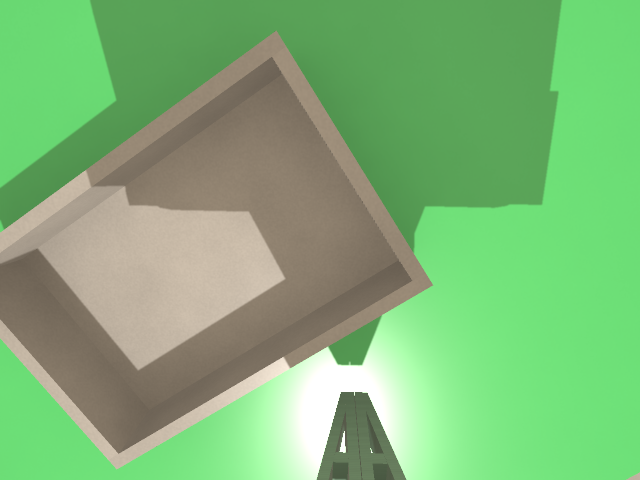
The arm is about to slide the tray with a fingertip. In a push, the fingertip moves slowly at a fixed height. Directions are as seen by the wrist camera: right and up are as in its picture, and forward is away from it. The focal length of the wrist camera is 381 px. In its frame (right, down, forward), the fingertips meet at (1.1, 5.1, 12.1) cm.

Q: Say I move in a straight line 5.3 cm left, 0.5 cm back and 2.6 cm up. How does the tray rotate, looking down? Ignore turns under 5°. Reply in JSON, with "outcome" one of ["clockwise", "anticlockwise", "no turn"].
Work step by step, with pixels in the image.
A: The push goes from (353, 400) to (179, 321).
In the image, it goes mostly left.
The center of mass is at (204, 263). Projected to the push's height, it's at (199, 267).
The push's line passes below the center of mass.
Pushing left, below the center of mass, turns it clockwise.
Answer: {"outcome": "clockwise"}
